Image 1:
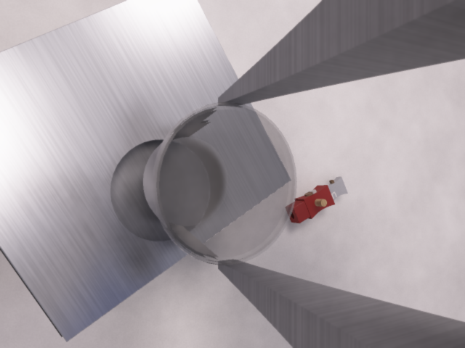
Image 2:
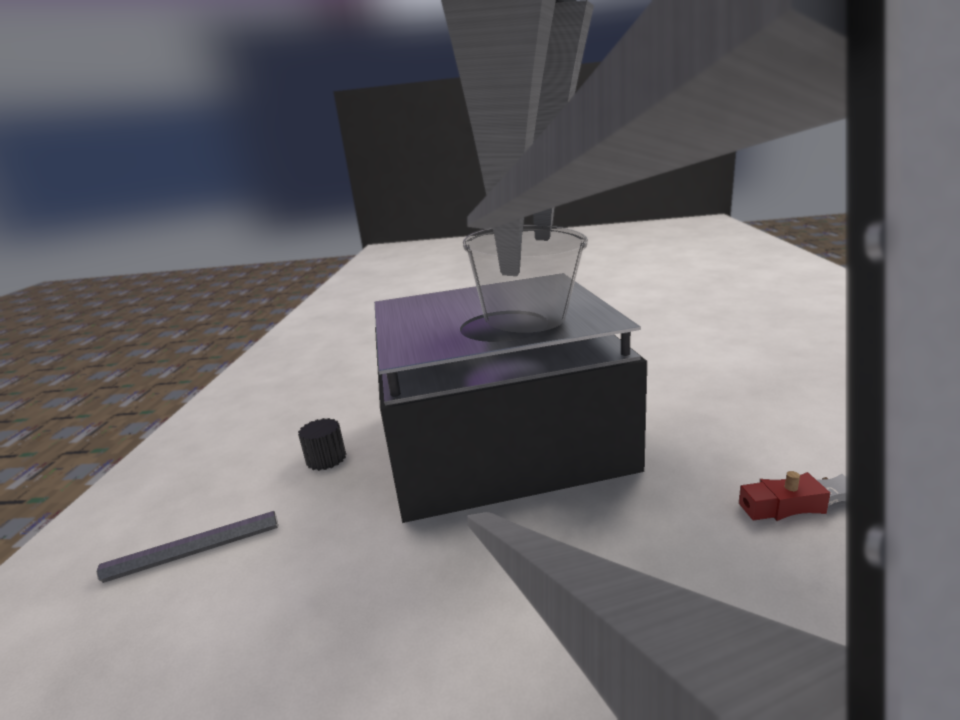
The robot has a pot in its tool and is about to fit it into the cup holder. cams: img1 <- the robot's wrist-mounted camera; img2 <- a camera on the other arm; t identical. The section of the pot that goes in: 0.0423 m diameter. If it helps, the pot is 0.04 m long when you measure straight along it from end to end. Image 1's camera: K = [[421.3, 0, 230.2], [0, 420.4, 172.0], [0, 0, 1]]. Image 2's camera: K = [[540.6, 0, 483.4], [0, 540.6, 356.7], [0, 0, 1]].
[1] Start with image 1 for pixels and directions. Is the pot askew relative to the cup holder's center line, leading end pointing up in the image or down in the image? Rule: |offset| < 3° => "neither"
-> neither
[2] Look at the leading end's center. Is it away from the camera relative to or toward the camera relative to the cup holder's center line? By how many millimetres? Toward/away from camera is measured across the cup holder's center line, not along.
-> Away, 10.7 mm
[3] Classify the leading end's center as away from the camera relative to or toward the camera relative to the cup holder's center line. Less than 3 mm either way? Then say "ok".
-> Away
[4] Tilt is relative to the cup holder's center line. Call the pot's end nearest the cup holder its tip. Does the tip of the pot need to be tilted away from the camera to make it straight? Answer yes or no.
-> yes
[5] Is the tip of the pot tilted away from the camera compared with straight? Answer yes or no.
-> no
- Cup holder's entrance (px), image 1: (163, 190)
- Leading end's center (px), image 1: (188, 181)
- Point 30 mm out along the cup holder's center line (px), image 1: (184, 190)
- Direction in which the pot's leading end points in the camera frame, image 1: [-0.49, 0.00, 0.87]
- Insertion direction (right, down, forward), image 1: [-0.43, 0.03, 0.90]
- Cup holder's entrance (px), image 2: (503, 325)
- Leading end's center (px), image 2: (524, 315)
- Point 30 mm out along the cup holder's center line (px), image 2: (498, 269)
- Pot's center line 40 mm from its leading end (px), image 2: (524, 239)
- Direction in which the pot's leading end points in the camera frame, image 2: [0.04, 0.89, 0.45]
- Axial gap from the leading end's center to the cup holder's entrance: 3.9 mm
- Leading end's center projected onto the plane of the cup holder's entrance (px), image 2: (525, 323)
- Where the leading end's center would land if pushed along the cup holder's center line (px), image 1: (185, 181)
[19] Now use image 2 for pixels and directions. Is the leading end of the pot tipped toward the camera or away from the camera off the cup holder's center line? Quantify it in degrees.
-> Away, 3°
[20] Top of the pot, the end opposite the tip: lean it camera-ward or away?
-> Away
